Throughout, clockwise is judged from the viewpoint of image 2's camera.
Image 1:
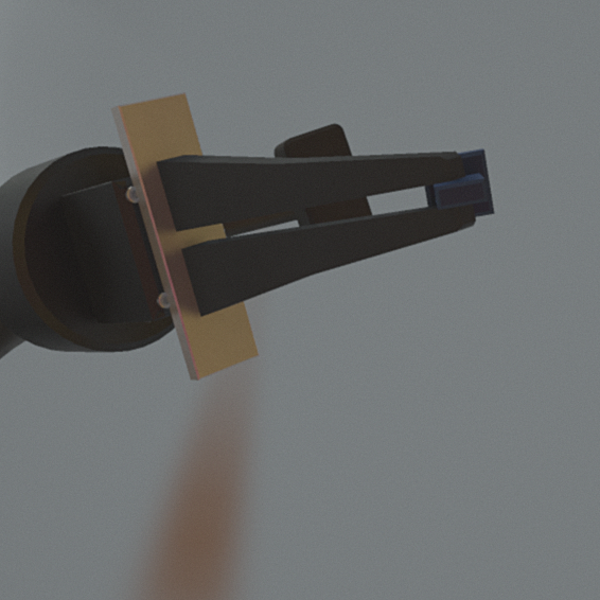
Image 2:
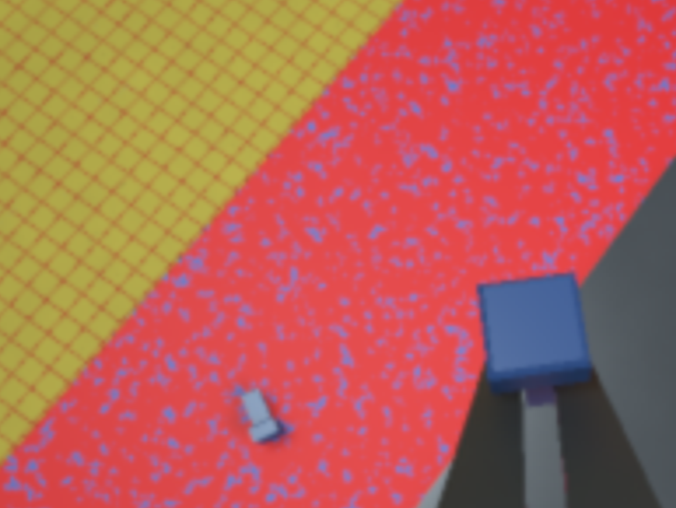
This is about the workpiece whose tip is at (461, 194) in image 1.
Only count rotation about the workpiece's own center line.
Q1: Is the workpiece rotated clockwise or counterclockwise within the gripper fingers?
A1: counterclockwise

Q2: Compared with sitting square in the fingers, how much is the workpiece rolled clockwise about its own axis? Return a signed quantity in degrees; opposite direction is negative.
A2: -4
